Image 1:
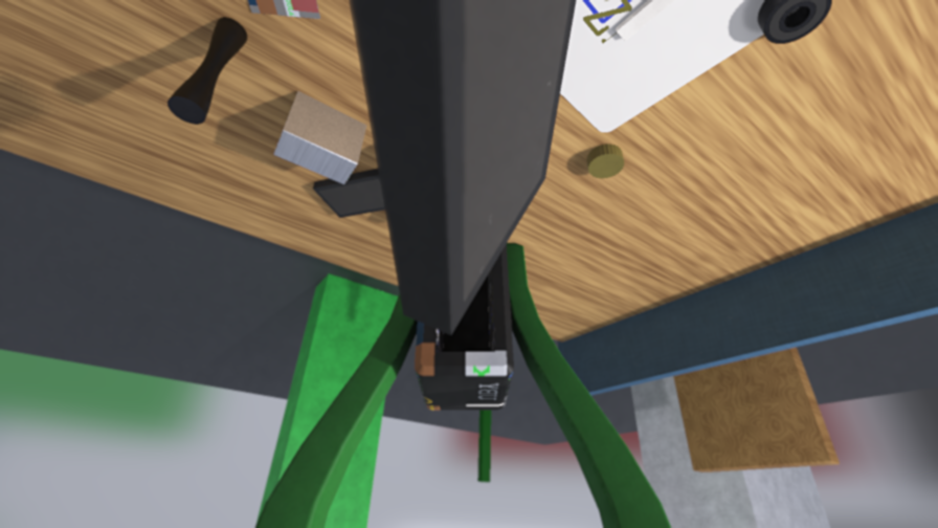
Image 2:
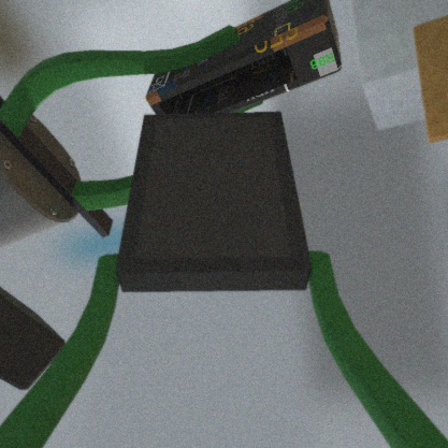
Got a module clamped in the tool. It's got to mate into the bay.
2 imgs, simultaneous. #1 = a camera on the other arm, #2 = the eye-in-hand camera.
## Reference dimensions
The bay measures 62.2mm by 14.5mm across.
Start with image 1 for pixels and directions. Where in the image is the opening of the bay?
(466, 249)
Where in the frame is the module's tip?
(485, 238)
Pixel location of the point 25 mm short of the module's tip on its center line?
(490, 152)
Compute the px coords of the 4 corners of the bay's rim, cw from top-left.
(444, 173), (488, 173), (495, 351), (436, 351)
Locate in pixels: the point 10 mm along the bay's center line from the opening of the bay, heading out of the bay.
(465, 227)
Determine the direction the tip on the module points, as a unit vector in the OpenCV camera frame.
[-0.01, 0.68, 0.74]
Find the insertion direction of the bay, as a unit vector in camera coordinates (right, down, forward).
[0.00, 0.57, 0.82]
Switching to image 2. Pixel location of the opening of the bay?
(224, 91)
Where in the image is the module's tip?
(212, 123)
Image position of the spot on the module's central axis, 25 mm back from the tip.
(212, 157)
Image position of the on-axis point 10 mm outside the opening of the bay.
(222, 104)
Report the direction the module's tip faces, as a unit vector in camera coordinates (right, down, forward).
[0.01, -0.76, 0.65]
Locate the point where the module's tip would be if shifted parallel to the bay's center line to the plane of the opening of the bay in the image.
(216, 106)
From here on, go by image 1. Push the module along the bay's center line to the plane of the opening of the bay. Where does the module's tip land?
(483, 269)
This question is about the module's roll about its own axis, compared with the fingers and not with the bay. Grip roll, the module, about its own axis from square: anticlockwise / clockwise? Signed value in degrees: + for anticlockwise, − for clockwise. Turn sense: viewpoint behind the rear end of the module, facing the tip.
0
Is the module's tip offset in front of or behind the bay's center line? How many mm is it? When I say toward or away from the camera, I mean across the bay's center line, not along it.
in front, 6.7 mm
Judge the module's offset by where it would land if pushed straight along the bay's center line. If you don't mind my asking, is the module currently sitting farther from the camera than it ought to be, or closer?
closer
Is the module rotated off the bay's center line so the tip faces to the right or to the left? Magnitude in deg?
0°
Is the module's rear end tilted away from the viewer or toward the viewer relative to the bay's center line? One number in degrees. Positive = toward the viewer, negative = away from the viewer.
-8
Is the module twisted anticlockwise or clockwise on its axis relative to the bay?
clockwise
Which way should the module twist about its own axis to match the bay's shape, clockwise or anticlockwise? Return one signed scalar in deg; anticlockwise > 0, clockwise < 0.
26
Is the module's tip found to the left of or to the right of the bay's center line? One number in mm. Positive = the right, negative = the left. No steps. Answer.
5.0
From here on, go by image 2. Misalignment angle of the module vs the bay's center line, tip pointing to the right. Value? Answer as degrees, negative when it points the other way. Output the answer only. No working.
-7
